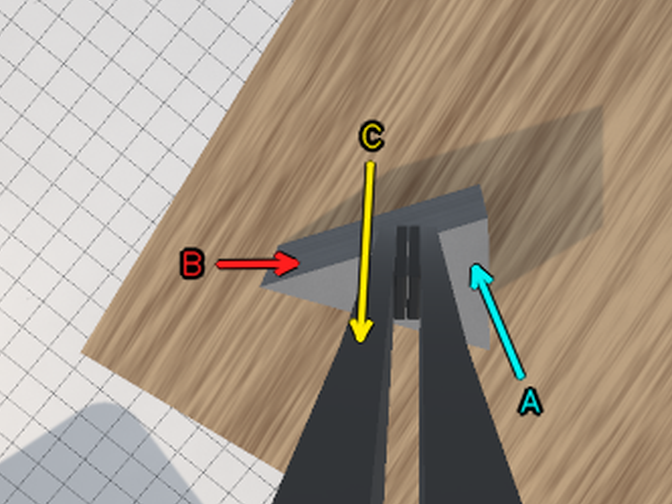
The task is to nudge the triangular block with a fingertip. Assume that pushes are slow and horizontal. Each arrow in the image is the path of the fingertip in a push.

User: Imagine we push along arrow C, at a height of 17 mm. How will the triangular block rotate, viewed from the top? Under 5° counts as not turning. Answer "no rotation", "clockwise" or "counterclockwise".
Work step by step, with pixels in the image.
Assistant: The push goes from [370, 164] to [360, 338].
In the image, it goes mostly down.
The center of mass is at [412, 263].
The push's line passes left of the center of mass.
Pushing down, left of the center of mass, turns it counterclockwise.
Answer: counterclockwise
